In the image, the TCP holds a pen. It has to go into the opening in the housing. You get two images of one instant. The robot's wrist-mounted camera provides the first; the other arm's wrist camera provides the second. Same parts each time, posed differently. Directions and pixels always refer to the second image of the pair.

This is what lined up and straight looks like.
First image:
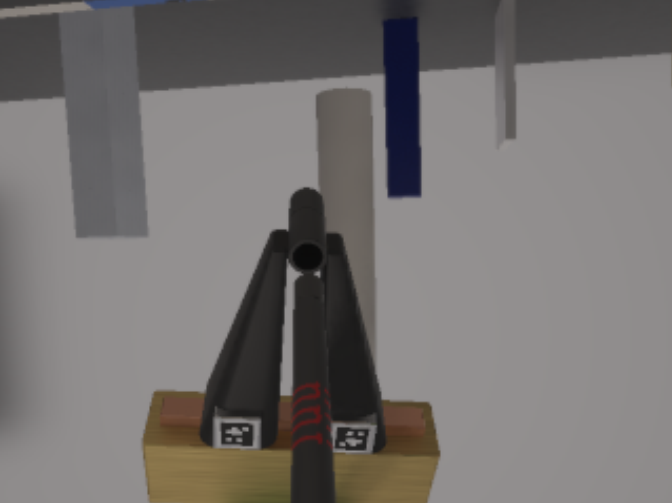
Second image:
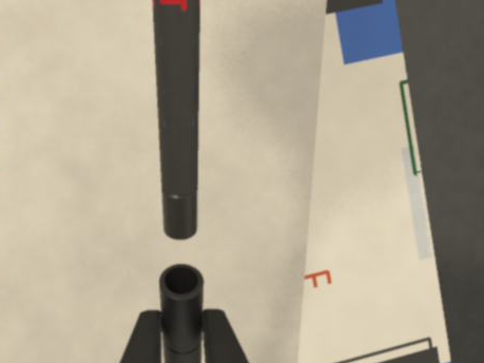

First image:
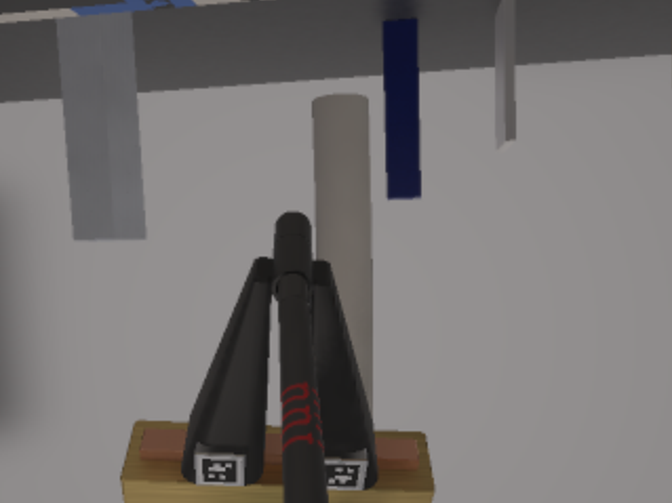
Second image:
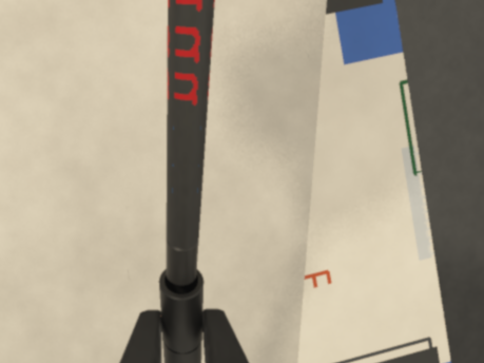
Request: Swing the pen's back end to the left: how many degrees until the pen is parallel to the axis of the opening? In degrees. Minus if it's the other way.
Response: 2
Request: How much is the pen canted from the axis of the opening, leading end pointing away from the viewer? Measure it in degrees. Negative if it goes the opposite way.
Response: 0
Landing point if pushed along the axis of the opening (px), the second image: (181, 275)
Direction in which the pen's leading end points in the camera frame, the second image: [-0.01, 0.87, 0.50]

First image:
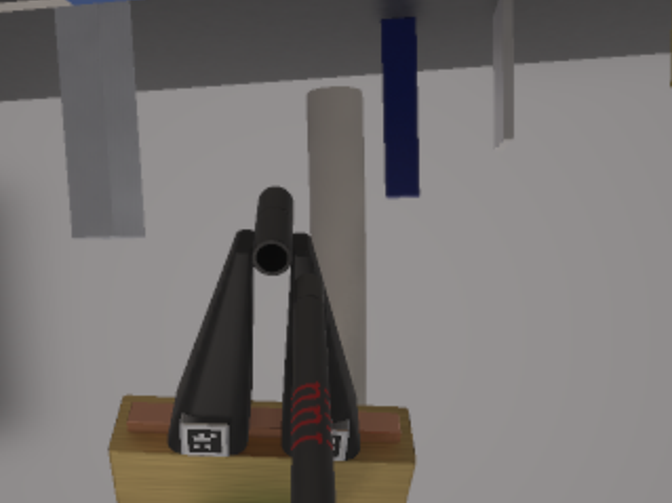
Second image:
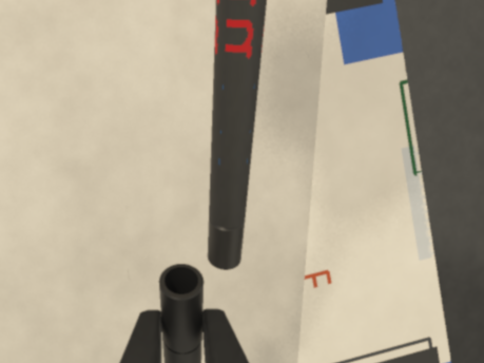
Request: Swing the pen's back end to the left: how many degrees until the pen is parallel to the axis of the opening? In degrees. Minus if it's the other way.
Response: 0
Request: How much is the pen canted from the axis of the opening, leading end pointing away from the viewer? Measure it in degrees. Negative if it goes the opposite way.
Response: 0
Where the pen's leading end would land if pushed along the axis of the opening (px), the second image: (222, 287)
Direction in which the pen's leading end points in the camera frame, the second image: [0.02, 0.87, 0.50]

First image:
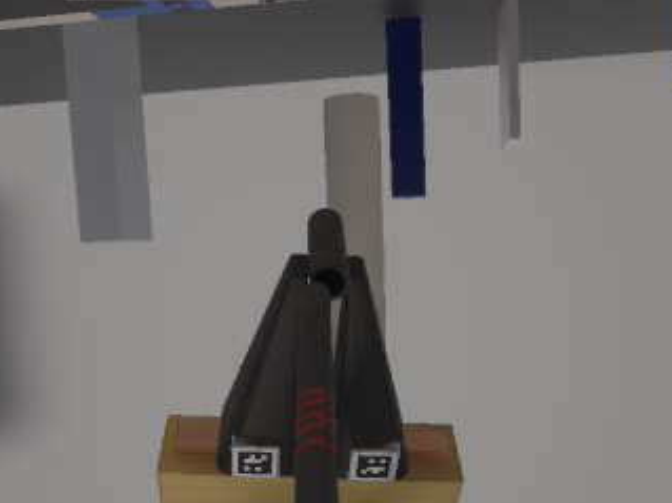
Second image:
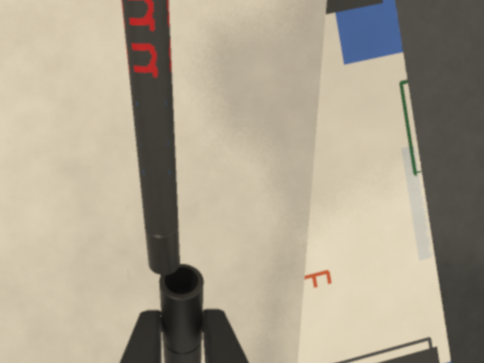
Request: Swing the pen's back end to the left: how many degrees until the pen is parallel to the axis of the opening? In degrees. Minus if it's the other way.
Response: -1
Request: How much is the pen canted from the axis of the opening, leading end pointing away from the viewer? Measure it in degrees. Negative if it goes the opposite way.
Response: -1
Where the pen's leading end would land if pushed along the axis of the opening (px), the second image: (165, 280)
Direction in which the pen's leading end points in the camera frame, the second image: [0.04, 0.88, 0.48]

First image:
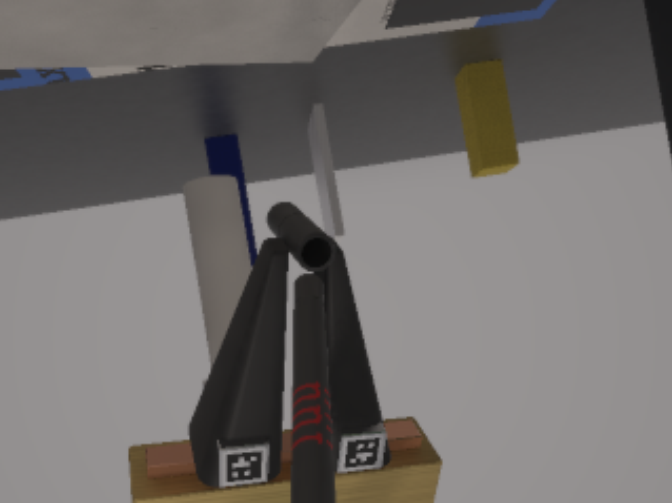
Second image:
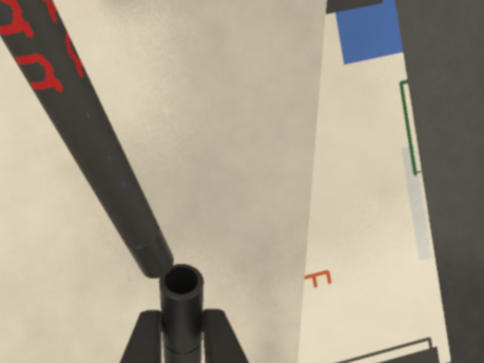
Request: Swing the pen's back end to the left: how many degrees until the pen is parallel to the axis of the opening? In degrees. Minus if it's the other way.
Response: -14
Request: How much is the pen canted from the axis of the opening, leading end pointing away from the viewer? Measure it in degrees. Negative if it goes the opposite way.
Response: 10
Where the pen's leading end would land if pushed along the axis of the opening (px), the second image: (160, 298)
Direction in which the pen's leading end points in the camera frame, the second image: [0.26, 0.74, 0.62]
